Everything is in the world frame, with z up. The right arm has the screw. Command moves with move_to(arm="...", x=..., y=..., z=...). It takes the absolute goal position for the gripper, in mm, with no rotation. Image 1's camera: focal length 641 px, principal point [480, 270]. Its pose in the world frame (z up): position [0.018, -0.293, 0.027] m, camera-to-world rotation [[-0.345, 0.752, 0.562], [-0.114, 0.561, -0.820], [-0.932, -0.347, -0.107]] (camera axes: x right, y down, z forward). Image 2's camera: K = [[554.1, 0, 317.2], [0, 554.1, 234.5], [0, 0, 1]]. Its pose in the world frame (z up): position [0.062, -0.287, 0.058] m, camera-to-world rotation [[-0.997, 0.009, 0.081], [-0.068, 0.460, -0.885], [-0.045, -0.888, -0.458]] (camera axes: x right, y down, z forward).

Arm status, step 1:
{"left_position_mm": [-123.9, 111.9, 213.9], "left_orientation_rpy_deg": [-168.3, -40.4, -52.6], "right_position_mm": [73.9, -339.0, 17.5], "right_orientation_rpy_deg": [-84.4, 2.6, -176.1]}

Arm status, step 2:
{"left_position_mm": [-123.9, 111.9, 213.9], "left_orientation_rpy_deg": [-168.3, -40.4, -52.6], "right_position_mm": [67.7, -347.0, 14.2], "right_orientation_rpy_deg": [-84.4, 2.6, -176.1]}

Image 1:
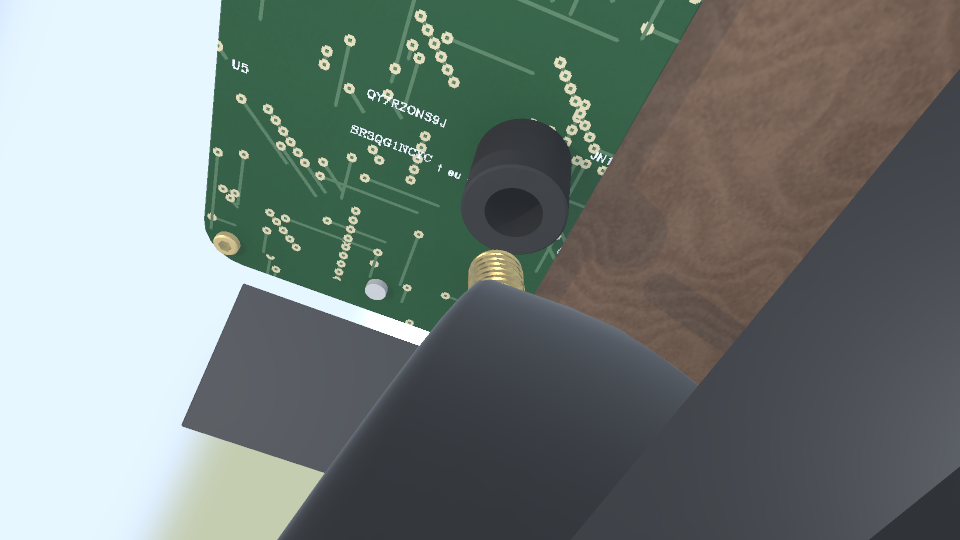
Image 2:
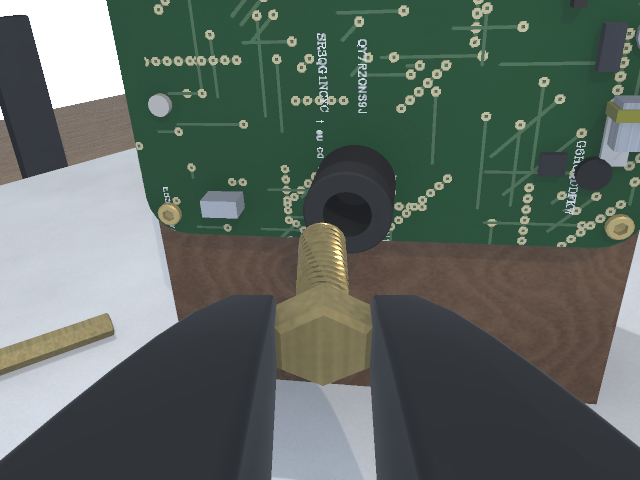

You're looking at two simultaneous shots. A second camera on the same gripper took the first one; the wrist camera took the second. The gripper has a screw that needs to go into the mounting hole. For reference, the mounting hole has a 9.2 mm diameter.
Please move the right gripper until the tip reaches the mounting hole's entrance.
move_to(arm="right", x=63.7, y=-358.1, z=13.8)
